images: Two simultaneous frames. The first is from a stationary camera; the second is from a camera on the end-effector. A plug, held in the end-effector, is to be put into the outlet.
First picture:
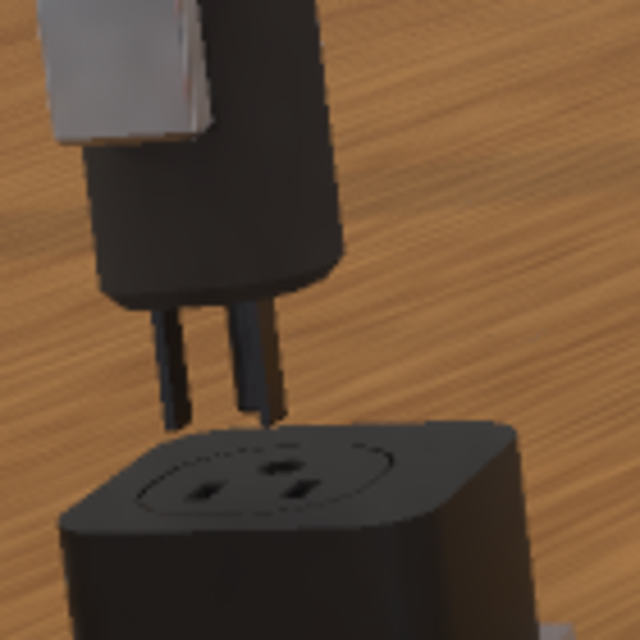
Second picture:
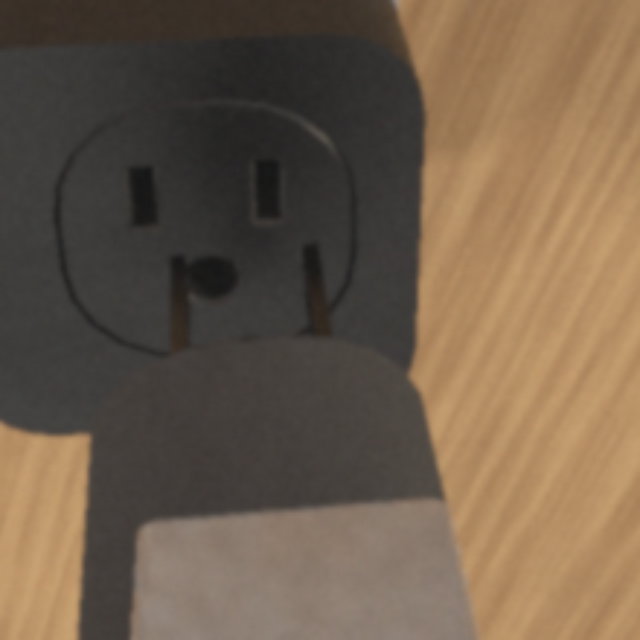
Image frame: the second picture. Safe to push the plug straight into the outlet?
Not yet. Tilt the plug's rear end 5 degrees to the near side, pivoting on its tip. Shift the plug 3.8 mm left and 3.3 mm to the near side. Then push it straight in.
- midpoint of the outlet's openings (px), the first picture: [265, 479]
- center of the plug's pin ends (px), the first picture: [240, 418]
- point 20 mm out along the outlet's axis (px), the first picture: [246, 325]
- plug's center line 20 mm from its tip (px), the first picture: [221, 262]
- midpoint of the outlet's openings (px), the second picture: [208, 236]
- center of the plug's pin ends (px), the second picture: [247, 307]
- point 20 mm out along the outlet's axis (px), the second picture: [208, 382]
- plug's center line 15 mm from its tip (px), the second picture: [258, 437]
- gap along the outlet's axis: 7.2 mm
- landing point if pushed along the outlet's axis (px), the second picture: [245, 260]
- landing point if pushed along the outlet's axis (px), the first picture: [247, 473]

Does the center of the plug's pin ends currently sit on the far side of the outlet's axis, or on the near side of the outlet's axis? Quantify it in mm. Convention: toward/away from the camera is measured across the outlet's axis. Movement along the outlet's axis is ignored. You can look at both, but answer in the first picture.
4.6 mm to the far side
